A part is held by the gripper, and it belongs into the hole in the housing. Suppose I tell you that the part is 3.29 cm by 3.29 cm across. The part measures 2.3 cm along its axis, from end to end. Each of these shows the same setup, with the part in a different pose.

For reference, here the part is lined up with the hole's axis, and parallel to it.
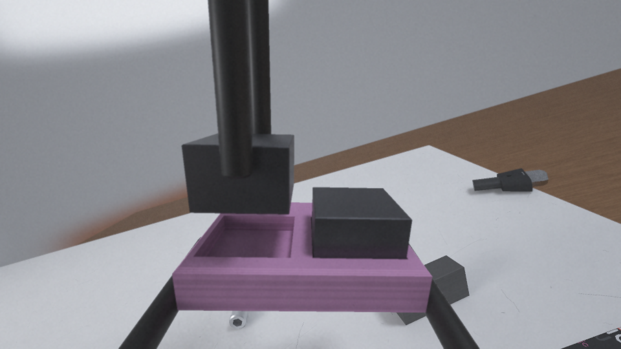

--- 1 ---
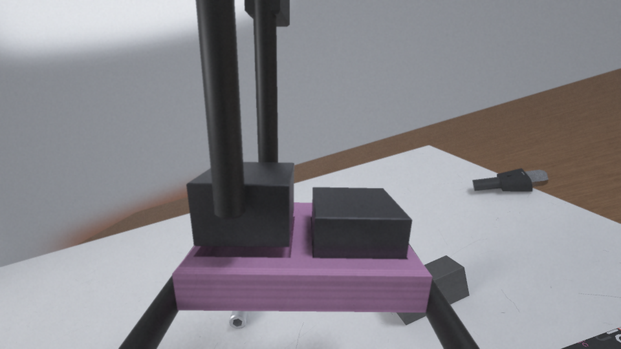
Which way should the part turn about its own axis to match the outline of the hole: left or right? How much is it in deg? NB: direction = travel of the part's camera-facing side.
0 degrees

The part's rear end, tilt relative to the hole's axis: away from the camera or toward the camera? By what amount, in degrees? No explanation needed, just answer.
0 degrees

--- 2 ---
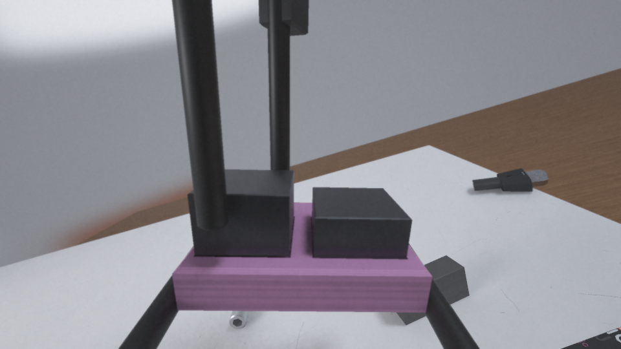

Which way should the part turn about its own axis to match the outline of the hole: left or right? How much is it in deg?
0 degrees

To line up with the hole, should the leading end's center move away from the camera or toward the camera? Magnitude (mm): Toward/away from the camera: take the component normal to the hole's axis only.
0.1 mm away

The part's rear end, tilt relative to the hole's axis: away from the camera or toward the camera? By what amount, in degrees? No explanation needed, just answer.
0 degrees

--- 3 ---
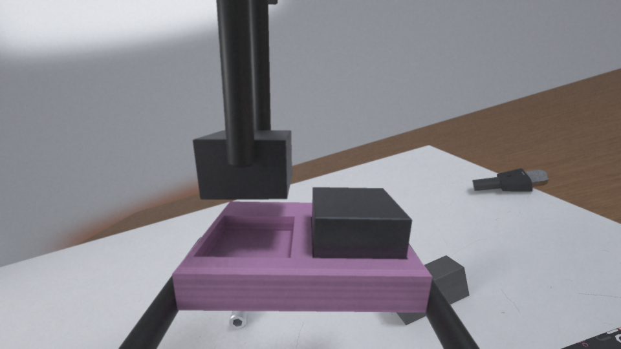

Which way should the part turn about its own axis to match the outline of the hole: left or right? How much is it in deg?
0 degrees

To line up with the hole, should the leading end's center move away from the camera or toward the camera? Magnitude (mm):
12.5 mm toward
